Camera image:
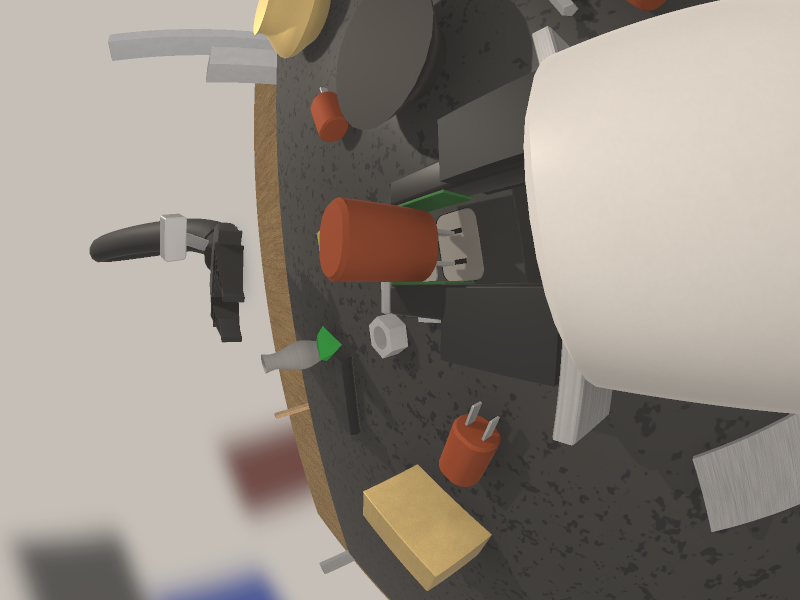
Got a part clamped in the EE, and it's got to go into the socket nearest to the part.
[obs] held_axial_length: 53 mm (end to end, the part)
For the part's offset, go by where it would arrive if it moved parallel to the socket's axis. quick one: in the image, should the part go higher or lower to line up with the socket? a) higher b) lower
a
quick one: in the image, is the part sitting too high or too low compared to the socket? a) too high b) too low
b
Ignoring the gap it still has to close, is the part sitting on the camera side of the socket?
No
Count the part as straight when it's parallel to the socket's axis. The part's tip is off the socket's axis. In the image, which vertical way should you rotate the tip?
Up
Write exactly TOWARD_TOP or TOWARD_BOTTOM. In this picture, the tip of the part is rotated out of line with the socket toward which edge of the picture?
TOWARD_BOTTOM
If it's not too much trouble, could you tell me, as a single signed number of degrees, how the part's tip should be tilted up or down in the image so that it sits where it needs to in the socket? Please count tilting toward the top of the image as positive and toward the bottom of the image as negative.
+8°
